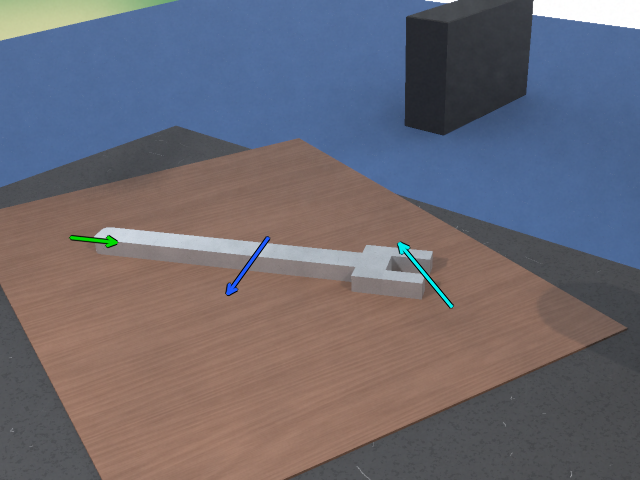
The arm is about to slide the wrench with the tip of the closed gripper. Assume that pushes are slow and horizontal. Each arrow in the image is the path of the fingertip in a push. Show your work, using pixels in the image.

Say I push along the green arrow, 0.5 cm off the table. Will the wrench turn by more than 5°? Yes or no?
Center of mass: (270, 258)
Path: (71, 237) to (115, 242)
The line of the push goes through the center of mass.
That leaves almost no lever to turn it.
Answer: No
